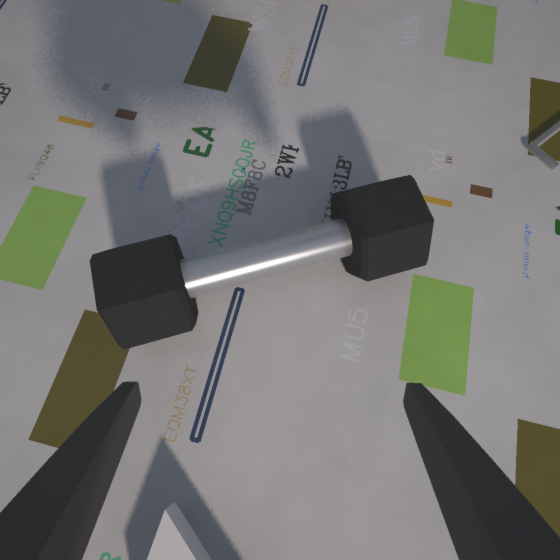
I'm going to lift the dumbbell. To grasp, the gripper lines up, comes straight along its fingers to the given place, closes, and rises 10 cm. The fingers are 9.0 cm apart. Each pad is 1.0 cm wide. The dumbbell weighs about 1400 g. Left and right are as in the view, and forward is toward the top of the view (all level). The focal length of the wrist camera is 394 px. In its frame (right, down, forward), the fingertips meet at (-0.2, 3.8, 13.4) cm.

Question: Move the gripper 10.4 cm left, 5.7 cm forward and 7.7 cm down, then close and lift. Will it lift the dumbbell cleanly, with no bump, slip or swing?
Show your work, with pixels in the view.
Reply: Open fingertips: (11, 296) and (170, 297)
Their height above the table: 3.2 cm
Way in: a finger hits the dumbbell at (161, 306).
Answer: No.

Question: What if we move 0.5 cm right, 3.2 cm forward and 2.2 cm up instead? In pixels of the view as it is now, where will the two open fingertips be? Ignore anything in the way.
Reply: (144, 281) and (429, 283)

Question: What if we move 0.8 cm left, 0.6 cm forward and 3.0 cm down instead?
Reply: (146, 381) and (362, 382)
